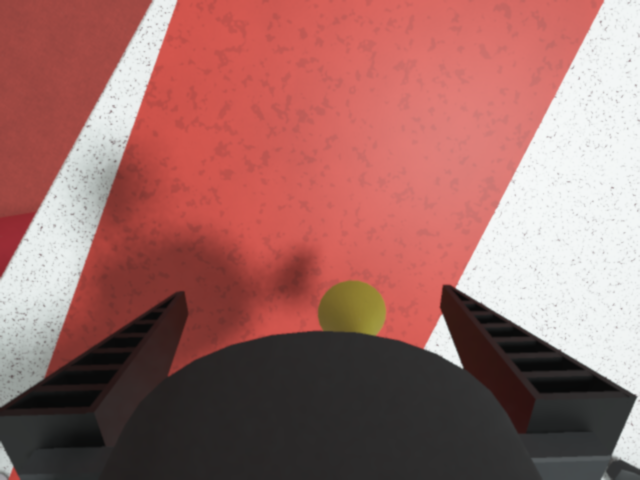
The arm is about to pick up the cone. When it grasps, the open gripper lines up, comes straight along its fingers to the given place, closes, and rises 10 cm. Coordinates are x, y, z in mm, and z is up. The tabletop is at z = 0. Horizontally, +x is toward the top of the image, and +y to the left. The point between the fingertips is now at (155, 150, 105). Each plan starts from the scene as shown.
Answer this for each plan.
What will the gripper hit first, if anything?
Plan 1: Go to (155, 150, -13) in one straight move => The table
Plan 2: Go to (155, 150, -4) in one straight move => The table
